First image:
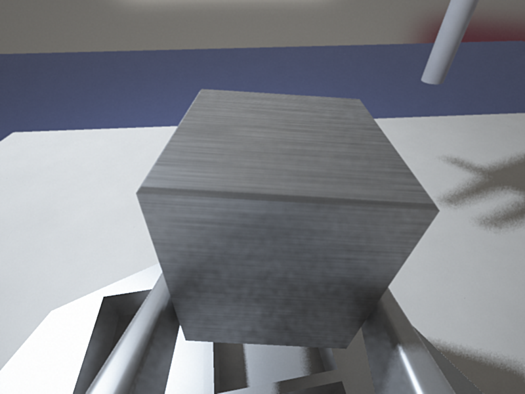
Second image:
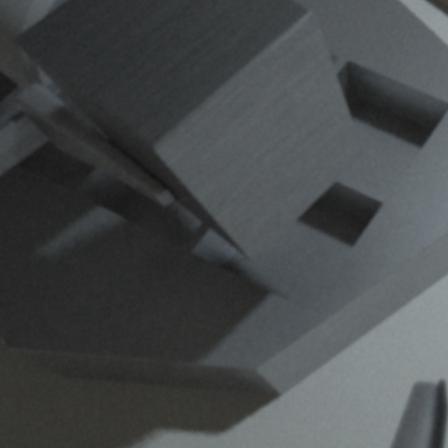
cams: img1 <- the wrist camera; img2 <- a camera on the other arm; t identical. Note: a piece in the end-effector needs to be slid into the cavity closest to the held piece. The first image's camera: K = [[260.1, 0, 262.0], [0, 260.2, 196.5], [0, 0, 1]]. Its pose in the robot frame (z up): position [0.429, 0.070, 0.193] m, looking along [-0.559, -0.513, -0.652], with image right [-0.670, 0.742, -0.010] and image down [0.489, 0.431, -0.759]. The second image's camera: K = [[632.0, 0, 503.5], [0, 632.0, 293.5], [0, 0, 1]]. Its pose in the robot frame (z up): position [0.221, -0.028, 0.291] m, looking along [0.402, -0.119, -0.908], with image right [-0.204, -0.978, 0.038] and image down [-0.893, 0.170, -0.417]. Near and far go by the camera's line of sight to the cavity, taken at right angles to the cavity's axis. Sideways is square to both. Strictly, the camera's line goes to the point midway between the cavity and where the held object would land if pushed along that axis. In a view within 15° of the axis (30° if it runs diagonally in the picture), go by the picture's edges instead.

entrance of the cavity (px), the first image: (266, 318)
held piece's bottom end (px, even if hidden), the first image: (267, 275)
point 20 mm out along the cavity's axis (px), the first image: (266, 300)
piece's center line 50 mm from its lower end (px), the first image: (277, 188)
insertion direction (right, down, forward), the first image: [0.01, 0.76, 0.65]
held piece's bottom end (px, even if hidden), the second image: (255, 165)
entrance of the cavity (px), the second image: (289, 226)
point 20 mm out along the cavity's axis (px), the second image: (276, 202)
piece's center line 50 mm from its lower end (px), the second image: (197, 75)
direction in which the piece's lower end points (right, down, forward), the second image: [-0.01, 0.37, 0.93]
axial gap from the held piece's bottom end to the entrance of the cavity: 44.4 mm
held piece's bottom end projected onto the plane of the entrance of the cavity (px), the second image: (287, 226)
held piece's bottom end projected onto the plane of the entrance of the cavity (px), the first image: (266, 320)
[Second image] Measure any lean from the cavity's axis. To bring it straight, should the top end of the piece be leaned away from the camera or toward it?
Lean it 2 degrees away from the camera.
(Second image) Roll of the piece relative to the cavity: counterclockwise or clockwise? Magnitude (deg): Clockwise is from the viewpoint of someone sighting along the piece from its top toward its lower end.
clockwise, 11 deg
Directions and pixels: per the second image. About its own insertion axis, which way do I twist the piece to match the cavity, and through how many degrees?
Counterclockwise, through 11 degrees.
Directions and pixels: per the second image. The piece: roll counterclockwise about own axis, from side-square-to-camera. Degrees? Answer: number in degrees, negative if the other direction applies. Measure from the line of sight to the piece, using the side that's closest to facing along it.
+17
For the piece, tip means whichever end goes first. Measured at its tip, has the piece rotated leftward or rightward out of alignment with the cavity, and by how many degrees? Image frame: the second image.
Rightward, 3°
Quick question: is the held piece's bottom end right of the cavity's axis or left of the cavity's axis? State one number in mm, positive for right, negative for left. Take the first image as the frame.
+0.2
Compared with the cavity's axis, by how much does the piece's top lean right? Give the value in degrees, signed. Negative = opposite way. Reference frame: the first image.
+4
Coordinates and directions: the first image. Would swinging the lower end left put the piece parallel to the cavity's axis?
no
